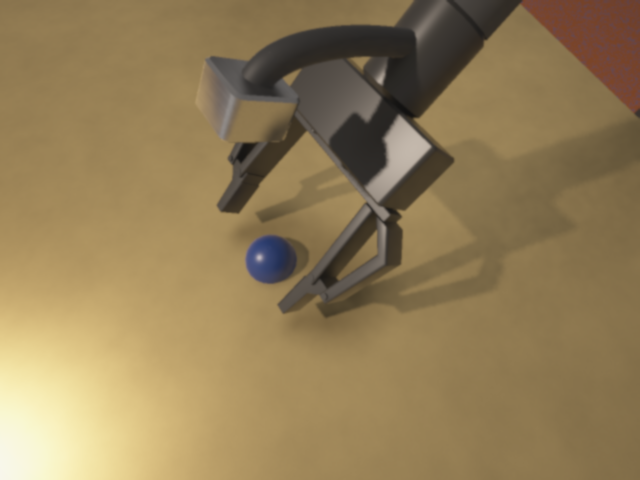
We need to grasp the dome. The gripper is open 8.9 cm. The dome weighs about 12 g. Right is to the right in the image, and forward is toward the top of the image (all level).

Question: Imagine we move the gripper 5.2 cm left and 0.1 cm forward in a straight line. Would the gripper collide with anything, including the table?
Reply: No.
